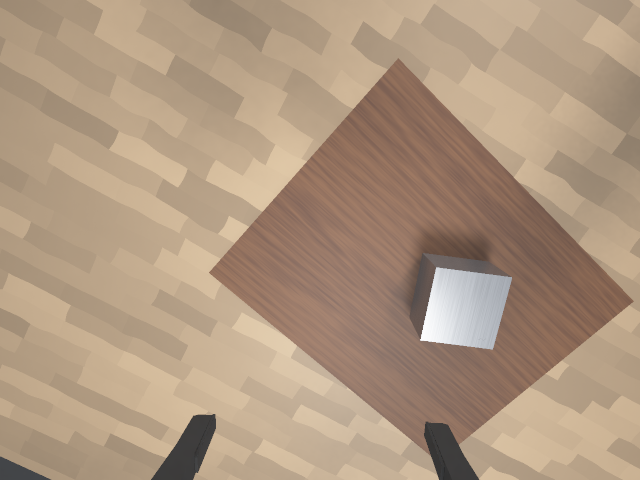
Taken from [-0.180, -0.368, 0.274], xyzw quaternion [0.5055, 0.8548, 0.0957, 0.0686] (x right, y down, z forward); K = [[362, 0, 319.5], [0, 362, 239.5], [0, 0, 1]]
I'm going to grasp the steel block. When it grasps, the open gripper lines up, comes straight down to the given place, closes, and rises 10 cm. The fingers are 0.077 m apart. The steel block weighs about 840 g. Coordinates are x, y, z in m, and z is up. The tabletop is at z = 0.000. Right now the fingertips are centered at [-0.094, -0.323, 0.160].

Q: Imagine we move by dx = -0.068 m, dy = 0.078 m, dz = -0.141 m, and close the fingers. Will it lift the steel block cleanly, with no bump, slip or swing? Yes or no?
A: No

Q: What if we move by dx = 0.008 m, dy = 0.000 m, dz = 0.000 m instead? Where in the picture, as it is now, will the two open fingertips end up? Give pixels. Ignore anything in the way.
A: [207, 436] and [412, 444]
